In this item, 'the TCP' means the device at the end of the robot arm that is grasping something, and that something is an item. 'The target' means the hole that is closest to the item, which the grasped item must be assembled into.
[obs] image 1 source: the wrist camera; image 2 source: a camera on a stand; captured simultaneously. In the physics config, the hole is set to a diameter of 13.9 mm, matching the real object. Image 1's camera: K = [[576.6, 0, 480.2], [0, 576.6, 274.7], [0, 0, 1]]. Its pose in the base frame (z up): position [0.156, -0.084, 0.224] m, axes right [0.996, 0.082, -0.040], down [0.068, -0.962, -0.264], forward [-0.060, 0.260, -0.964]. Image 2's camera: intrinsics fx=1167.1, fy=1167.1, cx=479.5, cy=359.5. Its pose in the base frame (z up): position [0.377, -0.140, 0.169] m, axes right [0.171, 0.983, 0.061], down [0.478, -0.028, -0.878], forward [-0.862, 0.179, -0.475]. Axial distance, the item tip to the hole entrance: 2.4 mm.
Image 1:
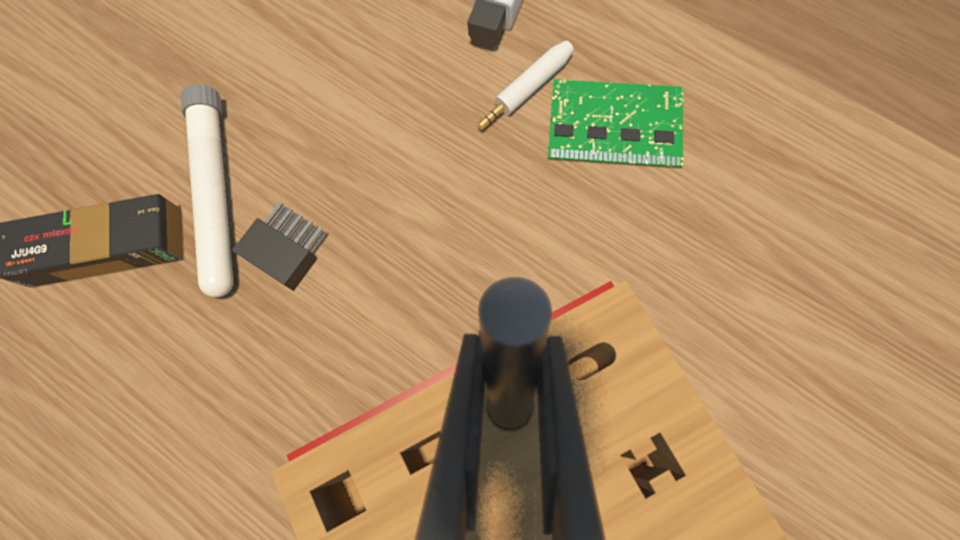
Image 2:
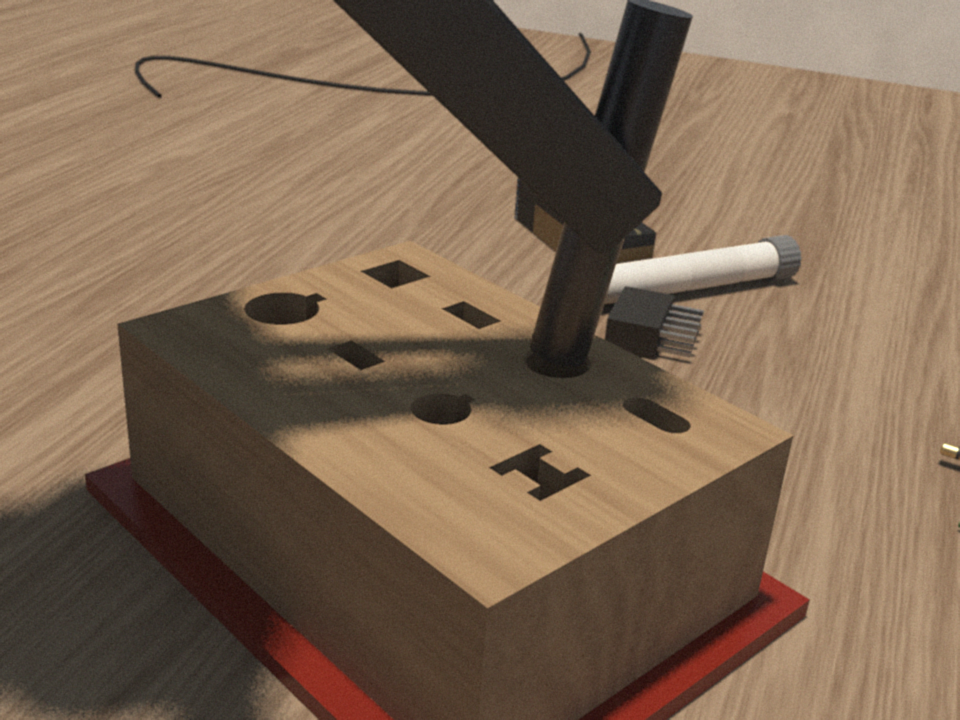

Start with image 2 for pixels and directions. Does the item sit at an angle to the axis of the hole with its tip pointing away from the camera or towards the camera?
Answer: towards
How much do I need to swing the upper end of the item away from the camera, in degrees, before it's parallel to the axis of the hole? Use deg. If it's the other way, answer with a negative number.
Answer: -3
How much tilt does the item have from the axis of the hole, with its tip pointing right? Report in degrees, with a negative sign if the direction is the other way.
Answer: -10
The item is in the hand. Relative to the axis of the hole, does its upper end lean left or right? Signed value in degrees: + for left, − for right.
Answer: -10
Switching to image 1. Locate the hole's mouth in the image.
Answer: (509, 406)
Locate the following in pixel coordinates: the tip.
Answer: (509, 406)
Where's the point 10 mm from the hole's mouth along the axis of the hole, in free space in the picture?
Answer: (510, 404)
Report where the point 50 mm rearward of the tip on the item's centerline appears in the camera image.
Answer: (512, 354)
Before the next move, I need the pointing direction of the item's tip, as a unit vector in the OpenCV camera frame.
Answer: [0.03, 0.43, 0.90]
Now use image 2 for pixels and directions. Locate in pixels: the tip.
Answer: (558, 352)
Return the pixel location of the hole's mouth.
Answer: (557, 361)
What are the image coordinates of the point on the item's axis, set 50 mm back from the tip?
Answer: (622, 136)
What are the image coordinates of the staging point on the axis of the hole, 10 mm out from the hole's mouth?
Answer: (561, 321)
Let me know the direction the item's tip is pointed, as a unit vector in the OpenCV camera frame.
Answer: [-0.23, 0.87, 0.43]
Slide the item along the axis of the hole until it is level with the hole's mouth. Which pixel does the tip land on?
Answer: (557, 361)
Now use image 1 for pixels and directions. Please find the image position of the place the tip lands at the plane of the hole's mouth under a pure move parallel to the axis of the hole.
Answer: (509, 406)
